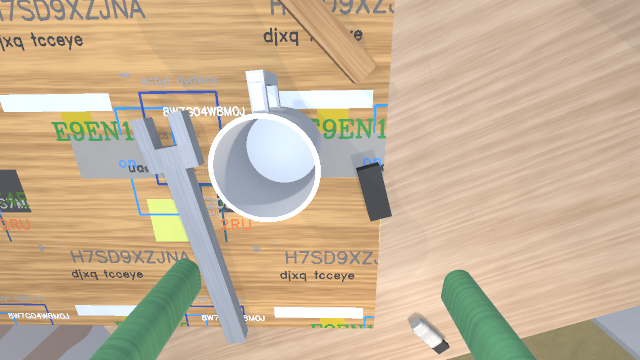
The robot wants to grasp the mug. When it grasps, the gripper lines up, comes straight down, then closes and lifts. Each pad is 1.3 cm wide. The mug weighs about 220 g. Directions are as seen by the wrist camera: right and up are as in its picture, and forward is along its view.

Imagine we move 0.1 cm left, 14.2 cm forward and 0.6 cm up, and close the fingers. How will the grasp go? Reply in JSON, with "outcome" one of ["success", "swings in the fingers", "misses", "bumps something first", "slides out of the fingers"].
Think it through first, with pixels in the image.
Open fingertips: [275, 206] and [362, 209]
Their height above the table: 6.3 cm
Way in: a finger hits the mug at [262, 216].
Answer: {"outcome": "bumps something first"}

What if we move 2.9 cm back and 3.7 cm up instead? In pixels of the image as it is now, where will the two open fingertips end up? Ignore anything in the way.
[140, 139] and [506, 150]

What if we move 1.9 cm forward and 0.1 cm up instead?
[225, 254] and [417, 262]

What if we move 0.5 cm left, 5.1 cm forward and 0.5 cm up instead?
[238, 227] and [384, 232]

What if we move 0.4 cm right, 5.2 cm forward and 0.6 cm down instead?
[256, 248] and [401, 254]

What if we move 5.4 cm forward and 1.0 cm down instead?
[249, 257] and [392, 263]

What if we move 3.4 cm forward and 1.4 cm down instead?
[237, 279] and [404, 285]

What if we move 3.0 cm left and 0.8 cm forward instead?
[123, 265] and [337, 273]

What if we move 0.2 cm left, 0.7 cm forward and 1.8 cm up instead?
[207, 213] and [426, 221]
